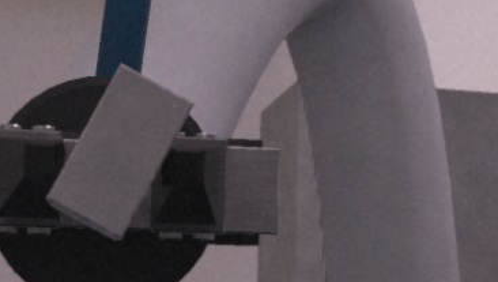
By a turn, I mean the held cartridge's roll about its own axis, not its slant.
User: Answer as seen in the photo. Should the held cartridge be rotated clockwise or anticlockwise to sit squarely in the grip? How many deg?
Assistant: 26° anticlockwise

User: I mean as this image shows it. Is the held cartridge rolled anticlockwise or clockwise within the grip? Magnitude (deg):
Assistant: 26° clockwise
